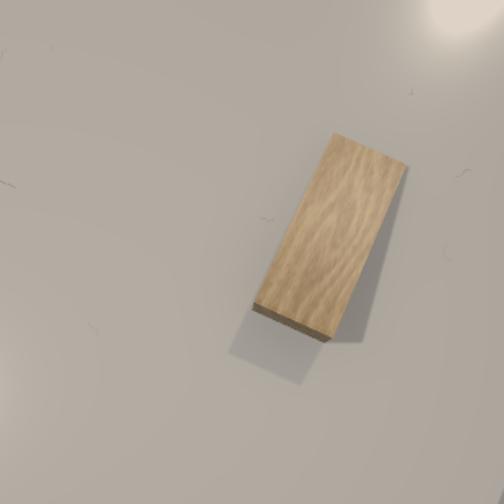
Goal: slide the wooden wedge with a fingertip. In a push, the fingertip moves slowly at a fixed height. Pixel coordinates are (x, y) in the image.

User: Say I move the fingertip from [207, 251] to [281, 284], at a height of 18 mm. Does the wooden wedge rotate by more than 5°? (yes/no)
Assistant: yes
